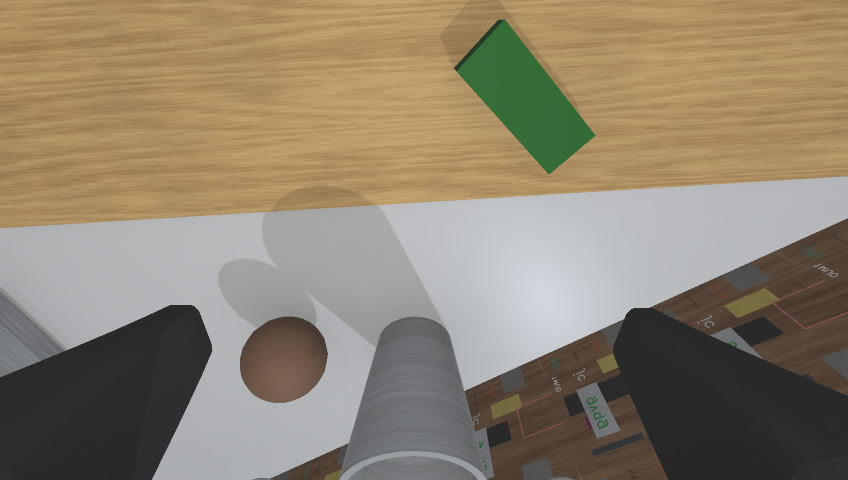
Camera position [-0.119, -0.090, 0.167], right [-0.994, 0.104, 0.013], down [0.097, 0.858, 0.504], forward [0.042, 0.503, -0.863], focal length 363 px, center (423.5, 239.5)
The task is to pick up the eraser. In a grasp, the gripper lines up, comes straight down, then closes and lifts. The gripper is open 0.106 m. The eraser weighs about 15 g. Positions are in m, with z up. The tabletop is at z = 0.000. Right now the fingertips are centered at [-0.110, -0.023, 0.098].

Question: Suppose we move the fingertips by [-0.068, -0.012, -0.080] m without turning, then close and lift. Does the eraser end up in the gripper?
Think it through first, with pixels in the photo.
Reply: Open fingertips: [447, 156] and [696, 160]
Their height above the table: 0.019 m
Way in: clear.
Between the pads: nothing. They close 0.005 m short of it.
Answer: No
